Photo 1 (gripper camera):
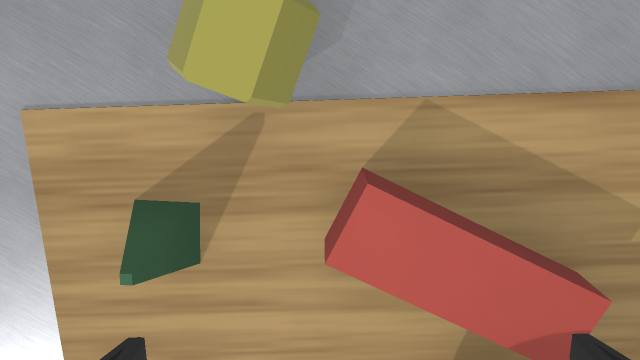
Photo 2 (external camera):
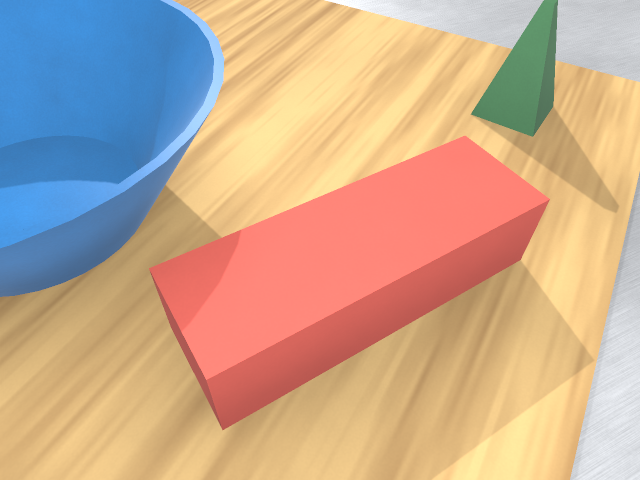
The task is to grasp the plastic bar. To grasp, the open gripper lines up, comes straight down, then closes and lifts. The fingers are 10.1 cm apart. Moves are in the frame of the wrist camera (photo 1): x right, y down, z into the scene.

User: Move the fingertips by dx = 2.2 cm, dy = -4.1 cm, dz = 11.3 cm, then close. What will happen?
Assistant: It slips out as the fingers close.

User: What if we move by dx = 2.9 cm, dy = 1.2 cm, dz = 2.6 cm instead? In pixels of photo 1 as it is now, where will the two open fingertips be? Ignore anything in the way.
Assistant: [275, 359] and [624, 357]

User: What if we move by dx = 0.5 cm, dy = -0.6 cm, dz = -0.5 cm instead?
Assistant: [160, 329] and [602, 326]

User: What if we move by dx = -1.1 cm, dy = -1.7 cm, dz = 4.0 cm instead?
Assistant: [155, 252] and [473, 249]

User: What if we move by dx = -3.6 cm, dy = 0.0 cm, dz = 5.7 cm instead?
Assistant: [100, 295] and [387, 292]

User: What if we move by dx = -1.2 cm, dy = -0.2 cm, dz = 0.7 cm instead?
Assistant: [108, 334] and [509, 330]

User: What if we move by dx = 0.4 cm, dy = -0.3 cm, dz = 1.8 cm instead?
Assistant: [182, 317] and [551, 313]
